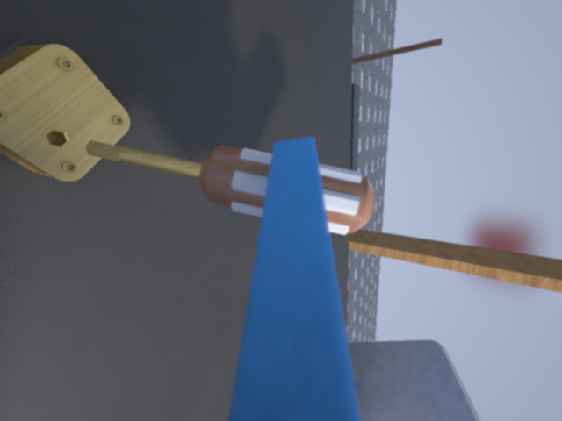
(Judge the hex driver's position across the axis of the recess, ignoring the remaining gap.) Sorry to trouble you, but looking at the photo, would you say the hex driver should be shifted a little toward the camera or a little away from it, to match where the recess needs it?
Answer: away
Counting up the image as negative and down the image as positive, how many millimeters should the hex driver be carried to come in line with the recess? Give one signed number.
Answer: -0.8 mm
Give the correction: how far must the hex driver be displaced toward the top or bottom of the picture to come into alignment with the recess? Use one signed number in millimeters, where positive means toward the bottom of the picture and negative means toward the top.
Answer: -0.8 mm
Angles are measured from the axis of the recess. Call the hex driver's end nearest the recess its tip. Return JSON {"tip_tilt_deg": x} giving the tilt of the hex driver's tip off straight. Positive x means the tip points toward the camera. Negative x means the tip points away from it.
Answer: {"tip_tilt_deg": 21}
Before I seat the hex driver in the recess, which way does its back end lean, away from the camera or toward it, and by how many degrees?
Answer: Away from the camera, by 21 degrees.
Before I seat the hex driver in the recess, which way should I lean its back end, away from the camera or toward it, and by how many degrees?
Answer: Toward the camera, by 21 degrees.
